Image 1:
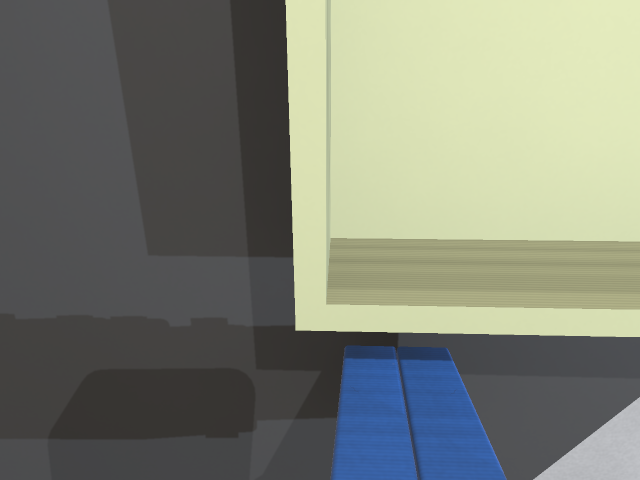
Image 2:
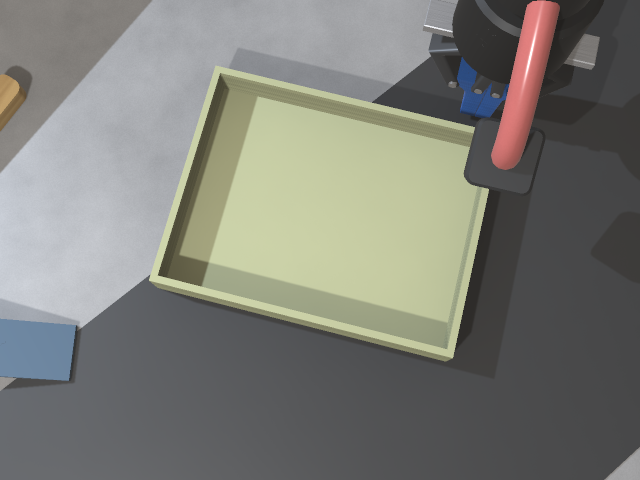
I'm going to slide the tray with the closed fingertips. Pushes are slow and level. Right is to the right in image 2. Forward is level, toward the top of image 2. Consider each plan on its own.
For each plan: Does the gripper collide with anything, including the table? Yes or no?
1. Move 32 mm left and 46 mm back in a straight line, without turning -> Yes
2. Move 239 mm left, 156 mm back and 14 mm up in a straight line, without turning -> Yes
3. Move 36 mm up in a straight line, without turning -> No
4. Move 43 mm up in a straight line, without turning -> No
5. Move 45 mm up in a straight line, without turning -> No
